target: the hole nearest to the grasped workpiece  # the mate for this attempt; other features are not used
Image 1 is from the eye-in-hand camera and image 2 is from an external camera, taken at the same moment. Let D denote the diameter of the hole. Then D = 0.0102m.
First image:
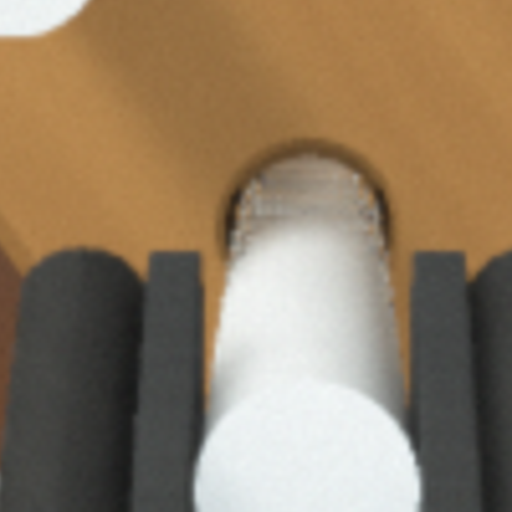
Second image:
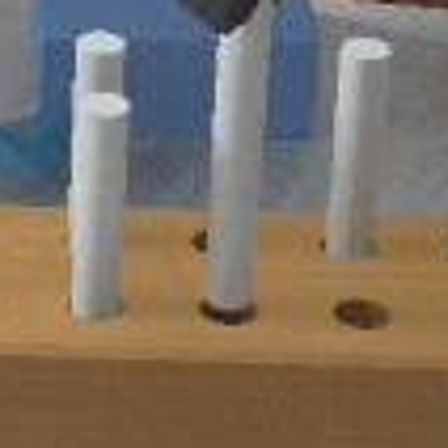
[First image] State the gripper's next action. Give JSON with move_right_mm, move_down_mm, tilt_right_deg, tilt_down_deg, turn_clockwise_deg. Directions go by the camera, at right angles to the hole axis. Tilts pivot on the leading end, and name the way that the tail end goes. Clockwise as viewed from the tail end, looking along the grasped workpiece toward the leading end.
{"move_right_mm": 0.0, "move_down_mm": 0.4, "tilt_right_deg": 0, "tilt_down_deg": 0, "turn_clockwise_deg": 0}
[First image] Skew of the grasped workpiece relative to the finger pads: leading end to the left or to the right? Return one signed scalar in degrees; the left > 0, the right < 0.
0
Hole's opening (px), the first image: [308, 230]
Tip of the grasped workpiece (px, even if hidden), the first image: [308, 227]
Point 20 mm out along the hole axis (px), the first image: [308, 279]
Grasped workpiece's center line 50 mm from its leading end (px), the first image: [307, 373]
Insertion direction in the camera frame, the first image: [0.00, -0.20, 0.98]
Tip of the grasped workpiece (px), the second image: [227, 299]
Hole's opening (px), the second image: [228, 308]
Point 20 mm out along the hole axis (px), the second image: [235, 214]
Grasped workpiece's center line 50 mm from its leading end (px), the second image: [243, 57]
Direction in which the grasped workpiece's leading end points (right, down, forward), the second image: [0.03, 0.90, 0.44]
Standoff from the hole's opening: 1.9 mm
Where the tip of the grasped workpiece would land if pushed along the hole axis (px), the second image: [226, 307]
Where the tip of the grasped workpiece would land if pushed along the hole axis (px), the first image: [308, 223]
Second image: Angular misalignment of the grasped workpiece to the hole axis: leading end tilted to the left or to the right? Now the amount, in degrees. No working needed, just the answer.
0 degrees
